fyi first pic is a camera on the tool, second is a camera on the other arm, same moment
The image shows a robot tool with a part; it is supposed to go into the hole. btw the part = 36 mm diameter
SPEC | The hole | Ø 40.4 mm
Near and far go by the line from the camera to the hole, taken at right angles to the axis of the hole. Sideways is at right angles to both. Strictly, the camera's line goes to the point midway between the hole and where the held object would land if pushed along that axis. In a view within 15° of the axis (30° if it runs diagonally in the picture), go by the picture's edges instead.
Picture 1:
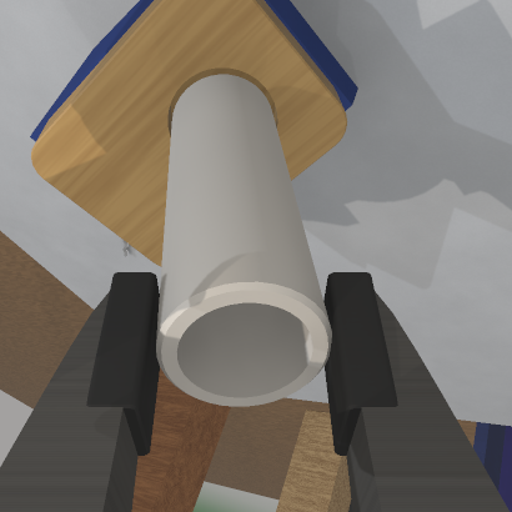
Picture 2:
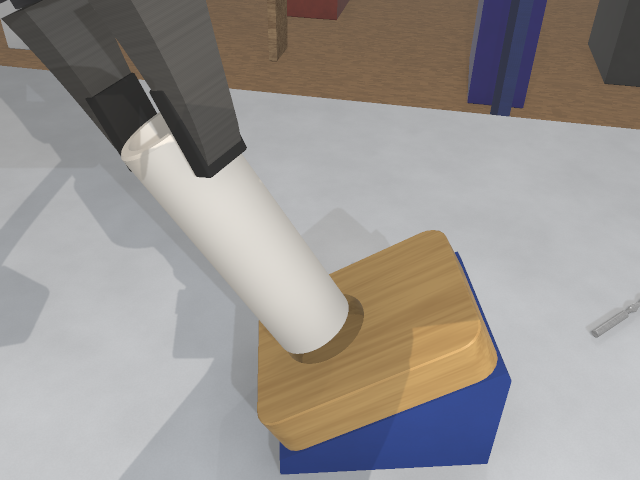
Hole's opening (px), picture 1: (222, 124)
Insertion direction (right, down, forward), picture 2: [0.47, 0.70, 0.55]
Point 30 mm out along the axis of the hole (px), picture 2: (292, 284)
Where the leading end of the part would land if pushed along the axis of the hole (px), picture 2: (321, 331)
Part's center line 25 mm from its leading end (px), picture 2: (284, 284)
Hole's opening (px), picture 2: (324, 327)
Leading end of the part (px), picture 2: (313, 321)
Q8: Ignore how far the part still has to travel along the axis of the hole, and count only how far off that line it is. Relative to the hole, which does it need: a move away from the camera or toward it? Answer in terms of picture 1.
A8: away
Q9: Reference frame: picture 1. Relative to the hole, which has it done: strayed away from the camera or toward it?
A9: toward
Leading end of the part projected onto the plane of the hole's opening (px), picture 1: (223, 117)
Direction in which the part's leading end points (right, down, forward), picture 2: [0.49, 0.70, 0.52]
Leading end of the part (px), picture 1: (223, 126)
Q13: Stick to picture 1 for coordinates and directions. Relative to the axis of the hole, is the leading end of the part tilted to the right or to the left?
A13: Left
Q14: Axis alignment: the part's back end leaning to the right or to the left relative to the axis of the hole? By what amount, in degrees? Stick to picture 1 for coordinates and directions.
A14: 2° right
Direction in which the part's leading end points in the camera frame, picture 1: [-0.07, -0.65, 0.75]
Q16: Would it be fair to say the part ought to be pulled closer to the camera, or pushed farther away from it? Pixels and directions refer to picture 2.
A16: pushed
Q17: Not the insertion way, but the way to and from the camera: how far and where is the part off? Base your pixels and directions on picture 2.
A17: 1.0 mm too close to the camera
